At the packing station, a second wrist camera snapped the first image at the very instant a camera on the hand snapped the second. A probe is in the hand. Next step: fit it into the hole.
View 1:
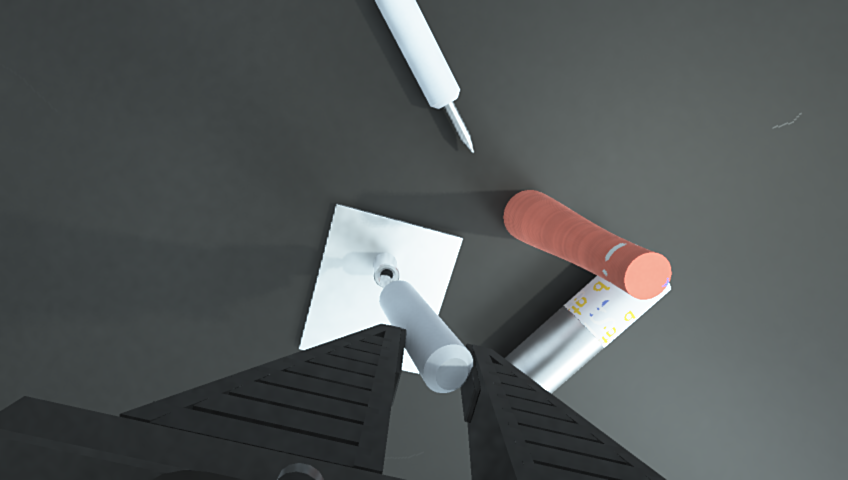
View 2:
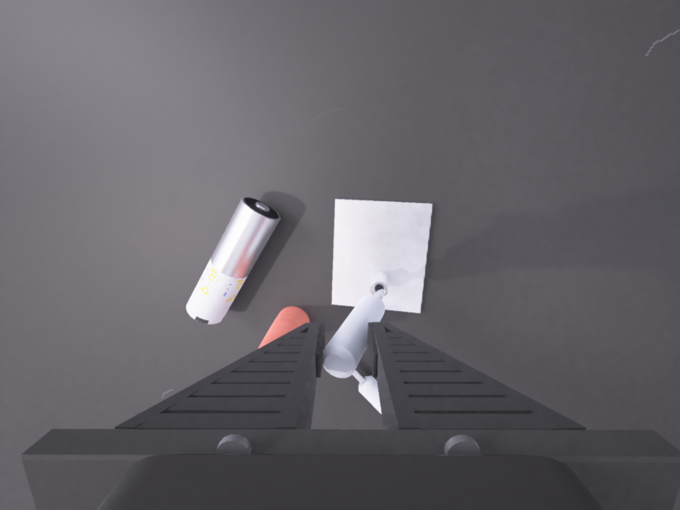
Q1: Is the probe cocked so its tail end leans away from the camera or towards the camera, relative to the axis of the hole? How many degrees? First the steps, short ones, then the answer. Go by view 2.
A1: Tip at (382, 289)
50 mm back along its center line: (349, 343)
If it were straight, that would be at (379, 343)
The difference has a component of 5.2 px away from the camera
At about 2.74 px/mm, that's 5.2 / 2.74 = 1.9 mm
Its tail end leans asin(1.9 / 50) = 2° that way, so its tip points towards the camera
Answer: 2° away
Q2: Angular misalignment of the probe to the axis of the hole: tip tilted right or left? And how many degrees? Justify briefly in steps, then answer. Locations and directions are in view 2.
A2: Tip at (382, 289)
50 mm back along its center line: (349, 343)
If it were straight, that would be at (379, 343)
The difference has a component of 30.0 px left
At about 3.07 px/mm, that's 30.0 / 3.07 = 9.8 mm
Its tail end leans asin(9.8 / 50) = 11° that way, so its tip points right
Answer: 11° right
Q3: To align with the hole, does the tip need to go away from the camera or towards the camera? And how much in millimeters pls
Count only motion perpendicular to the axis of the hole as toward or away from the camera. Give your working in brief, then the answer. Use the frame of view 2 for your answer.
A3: View 2: tip at (382, 289), hole at (379, 289)
View 1: tip at (381, 275), hole at (386, 276)
Let g be the gap along the axis, d the offset away from view 2's camera, and s the offset to the right in view 2
s ≈ 1.8 mm
In view 2 it looks -0.1 mm out along the axis: 0.35 g + 0.94 d - 0.02 s = -0.1
In view 1 it looks -0.5 mm out along the axis: 0.32 g - 0.87 d - 0.38 s = -0.5
Solving: g = 0.2 mm, d = -0.1 mm
Answer: 0.1 mm away
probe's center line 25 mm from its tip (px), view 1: (402, 304)
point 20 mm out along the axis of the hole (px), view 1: (389, 297)
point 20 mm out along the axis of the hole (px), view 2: (377, 305)
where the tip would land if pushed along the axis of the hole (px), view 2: (382, 289)
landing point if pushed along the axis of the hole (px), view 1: (381, 275)
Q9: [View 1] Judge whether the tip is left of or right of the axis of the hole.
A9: left
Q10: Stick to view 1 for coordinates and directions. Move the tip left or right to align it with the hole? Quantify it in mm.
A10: 1.7 mm right
